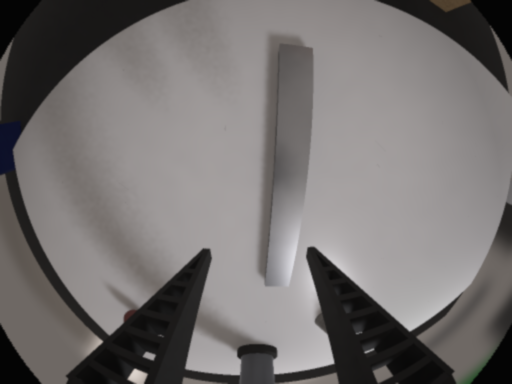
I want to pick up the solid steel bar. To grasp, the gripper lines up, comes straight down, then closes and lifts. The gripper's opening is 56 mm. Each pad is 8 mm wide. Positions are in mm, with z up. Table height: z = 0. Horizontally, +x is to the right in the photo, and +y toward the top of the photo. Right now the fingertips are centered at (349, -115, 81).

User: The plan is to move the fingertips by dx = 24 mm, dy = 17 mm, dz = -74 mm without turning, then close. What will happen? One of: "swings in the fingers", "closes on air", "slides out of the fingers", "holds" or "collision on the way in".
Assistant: holds

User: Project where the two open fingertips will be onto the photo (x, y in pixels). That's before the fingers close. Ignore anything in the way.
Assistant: (254, 187) and (313, 186)

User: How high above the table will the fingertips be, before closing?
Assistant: 7 mm

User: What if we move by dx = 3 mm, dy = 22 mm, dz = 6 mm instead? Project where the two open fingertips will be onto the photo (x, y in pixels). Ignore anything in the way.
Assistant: (209, 226) and (321, 224)

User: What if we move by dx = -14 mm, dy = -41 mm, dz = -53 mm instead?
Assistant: (214, 252) and (272, 252)
